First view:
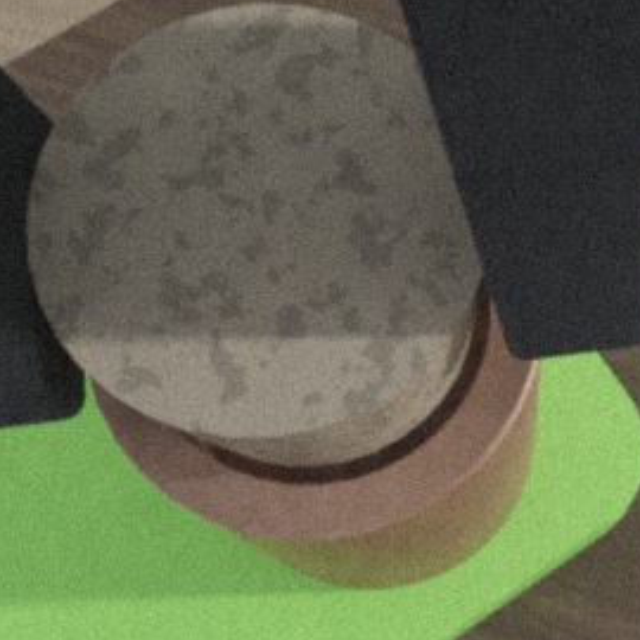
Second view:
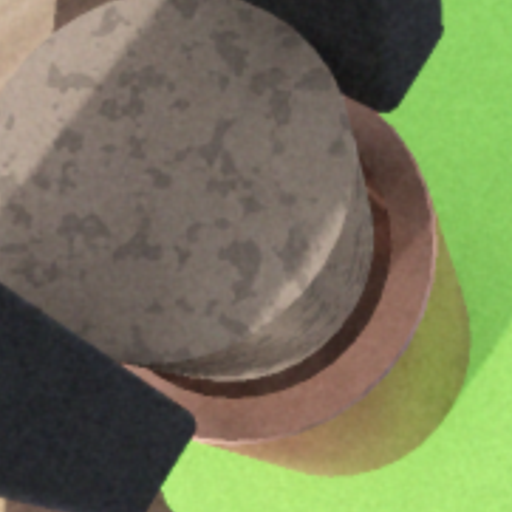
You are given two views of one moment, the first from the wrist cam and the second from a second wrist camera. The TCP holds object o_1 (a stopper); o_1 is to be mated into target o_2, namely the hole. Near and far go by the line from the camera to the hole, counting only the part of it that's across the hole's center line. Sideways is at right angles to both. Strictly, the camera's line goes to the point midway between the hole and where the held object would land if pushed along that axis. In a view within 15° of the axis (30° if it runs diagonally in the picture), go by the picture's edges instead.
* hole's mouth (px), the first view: [314, 309]
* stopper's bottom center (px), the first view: [311, 305]
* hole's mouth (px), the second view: [241, 248]
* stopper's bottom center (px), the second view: [236, 243]
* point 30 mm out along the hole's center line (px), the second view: [140, 148]
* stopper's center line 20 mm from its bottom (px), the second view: [172, 181]
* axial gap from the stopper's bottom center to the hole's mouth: 2 mm
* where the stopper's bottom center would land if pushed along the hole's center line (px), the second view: [240, 248]
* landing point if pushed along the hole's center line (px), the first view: [314, 311]
